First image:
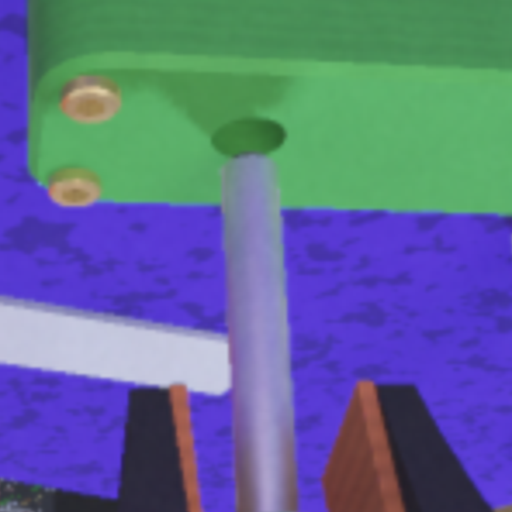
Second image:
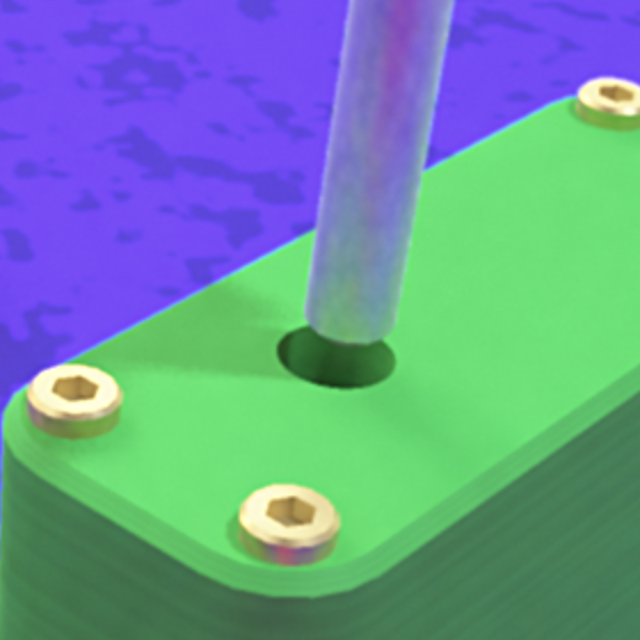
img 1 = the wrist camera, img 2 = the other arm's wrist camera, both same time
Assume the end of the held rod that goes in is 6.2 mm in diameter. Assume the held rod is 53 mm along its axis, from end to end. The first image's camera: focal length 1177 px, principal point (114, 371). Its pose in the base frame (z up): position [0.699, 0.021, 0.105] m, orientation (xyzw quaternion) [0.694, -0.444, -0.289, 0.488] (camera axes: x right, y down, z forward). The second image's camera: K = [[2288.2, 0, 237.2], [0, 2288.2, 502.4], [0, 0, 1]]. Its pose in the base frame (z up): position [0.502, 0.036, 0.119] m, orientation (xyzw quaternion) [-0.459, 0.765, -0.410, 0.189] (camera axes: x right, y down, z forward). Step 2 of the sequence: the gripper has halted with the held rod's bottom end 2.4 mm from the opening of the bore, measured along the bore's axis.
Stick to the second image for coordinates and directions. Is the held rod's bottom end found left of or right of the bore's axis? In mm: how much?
1 mm right

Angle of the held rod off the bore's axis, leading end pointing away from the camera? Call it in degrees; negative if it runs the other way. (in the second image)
2.0

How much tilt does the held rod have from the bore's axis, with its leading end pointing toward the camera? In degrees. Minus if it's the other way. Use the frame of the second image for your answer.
-2.0

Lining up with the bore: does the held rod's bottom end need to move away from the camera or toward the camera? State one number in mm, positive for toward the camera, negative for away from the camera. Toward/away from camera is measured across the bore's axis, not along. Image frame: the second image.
0

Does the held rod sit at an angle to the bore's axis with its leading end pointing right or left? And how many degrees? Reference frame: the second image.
1.3° left
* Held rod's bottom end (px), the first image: (248, 160)
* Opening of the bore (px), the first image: (248, 138)
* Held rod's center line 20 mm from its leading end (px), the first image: (258, 332)
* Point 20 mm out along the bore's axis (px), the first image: (263, 306)
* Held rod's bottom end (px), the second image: (347, 329)
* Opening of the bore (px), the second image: (336, 355)
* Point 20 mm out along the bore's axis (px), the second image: (372, 86)
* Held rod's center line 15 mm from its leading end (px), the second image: (379, 132)
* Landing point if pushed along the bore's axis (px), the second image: (343, 359)
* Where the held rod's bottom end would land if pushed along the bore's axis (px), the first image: (247, 141)
